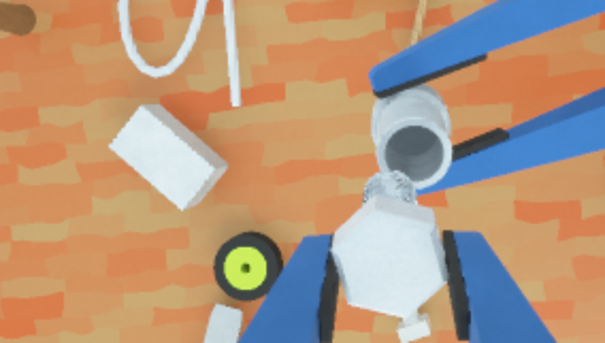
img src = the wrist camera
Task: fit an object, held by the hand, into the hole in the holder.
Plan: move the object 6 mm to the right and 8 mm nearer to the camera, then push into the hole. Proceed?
Yes. It's already straight, so go ahead.
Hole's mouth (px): x=414, y=154
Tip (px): x=389, y=193
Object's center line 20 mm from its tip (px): x=390, y=232
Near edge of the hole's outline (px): x=412, y=125
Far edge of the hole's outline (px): x=416, y=182
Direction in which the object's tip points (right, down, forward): [-0.01, -0.25, 0.97]
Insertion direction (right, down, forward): [-0.01, -0.25, 0.97]
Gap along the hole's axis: 3 mm
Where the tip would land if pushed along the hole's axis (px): x=389, y=188
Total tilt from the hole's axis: 0 degrees
